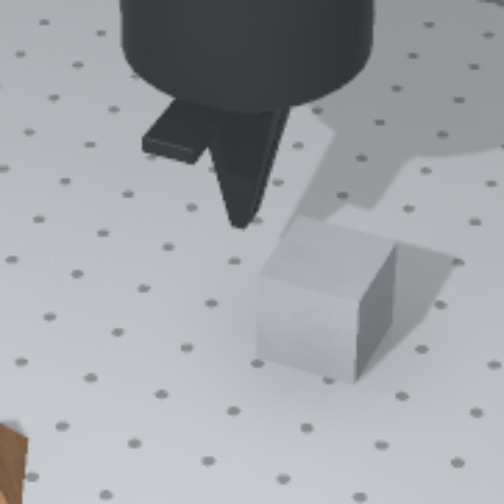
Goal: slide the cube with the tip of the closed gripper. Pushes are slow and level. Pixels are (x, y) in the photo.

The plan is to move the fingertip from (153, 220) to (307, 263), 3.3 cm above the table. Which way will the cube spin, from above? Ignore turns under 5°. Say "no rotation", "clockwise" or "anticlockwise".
no rotation
